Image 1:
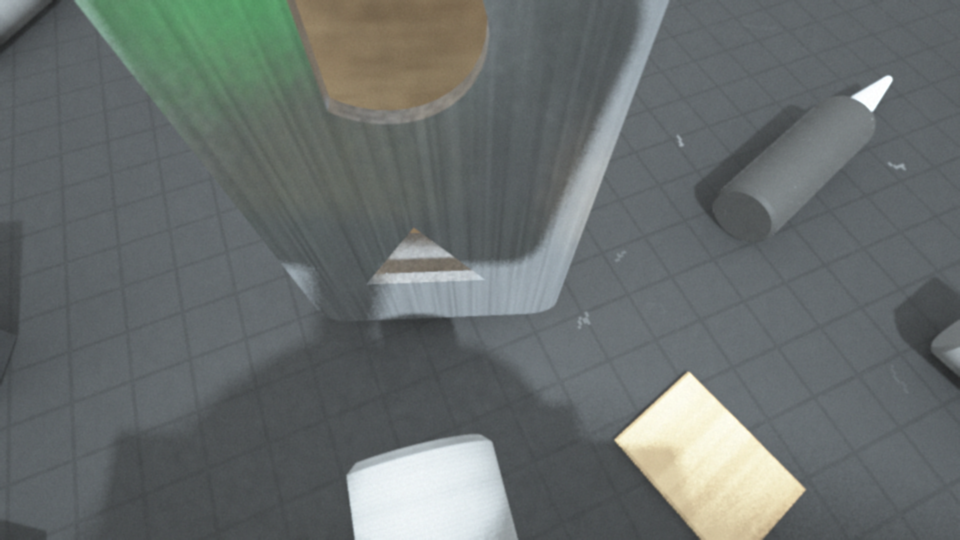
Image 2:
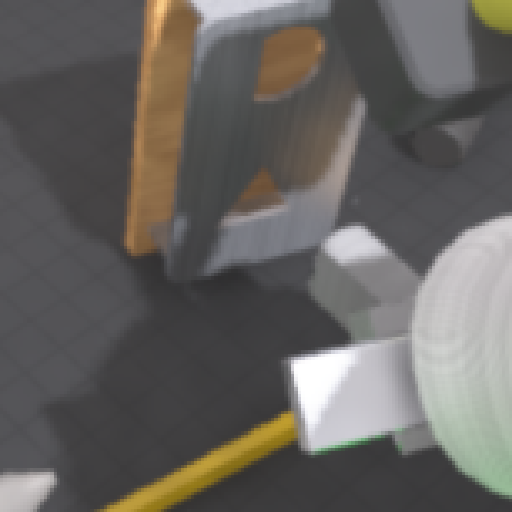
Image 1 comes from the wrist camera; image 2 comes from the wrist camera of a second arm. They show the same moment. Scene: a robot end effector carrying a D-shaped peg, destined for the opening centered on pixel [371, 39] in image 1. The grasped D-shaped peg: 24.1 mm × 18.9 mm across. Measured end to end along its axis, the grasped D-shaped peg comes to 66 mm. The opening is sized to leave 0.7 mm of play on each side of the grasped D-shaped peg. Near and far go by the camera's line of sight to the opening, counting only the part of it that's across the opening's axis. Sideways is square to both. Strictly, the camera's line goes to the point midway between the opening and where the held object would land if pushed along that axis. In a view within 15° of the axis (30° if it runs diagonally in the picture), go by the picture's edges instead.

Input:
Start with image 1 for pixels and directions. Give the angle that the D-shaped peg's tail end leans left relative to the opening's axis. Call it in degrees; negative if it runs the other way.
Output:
-12
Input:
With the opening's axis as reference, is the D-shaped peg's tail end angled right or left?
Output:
right
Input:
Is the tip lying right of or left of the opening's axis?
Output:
right
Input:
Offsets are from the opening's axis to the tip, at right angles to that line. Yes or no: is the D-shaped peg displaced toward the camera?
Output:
No
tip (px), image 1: (410, 456)
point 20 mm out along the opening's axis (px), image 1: (359, 189)
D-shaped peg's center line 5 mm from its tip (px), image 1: (417, 493)
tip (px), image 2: (330, 257)
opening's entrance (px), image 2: (284, 64)
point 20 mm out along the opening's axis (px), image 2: (320, 108)
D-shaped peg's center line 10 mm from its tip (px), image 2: (355, 280)
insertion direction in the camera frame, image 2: [-0.30, -0.66, 0.69]
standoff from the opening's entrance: 38.8 mm
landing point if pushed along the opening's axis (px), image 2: (263, 167)
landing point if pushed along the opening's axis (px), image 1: (414, 228)
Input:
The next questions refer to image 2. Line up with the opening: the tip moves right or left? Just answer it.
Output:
right
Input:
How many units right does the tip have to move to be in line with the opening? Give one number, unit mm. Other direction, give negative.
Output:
22.2
